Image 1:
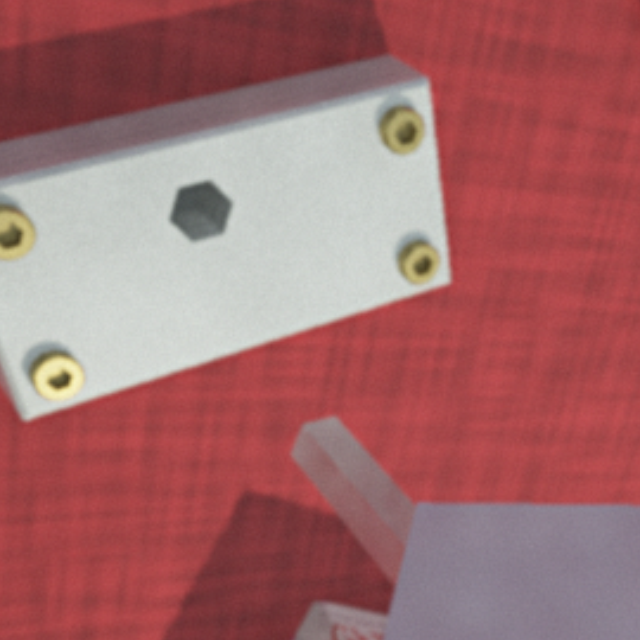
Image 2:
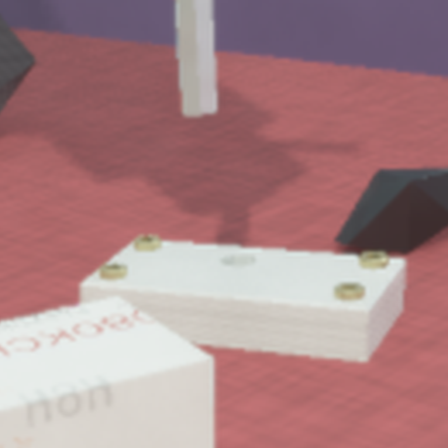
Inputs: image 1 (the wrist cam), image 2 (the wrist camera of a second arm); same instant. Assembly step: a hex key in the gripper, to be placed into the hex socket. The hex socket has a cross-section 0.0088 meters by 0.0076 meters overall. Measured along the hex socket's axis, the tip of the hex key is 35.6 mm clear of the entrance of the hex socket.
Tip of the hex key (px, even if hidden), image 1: (321, 444)
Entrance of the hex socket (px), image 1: (201, 211)
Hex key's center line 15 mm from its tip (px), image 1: (370, 502)
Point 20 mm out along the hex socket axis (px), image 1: (265, 271)
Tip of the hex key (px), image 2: (199, 112)
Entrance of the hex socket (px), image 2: (238, 260)
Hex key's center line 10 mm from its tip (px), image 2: (196, 60)
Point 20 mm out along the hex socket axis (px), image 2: (237, 170)
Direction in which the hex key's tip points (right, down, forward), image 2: [0.10, 0.91, 0.41]
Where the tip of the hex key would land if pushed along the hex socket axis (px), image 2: (202, 281)
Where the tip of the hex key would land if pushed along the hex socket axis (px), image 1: (206, 320)
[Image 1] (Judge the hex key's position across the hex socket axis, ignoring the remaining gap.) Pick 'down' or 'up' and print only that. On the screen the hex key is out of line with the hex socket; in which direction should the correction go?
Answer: up
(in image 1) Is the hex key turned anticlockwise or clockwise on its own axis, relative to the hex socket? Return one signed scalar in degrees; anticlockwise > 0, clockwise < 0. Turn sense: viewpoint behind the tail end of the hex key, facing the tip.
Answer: -4.1
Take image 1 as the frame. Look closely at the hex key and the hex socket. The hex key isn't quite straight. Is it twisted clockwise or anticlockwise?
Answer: clockwise
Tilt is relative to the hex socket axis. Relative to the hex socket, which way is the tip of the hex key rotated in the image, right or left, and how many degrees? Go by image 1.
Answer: Right, 3.8 degrees
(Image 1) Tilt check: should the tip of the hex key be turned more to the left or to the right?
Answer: left
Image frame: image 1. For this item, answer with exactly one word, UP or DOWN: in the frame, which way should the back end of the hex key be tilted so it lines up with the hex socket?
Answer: DOWN
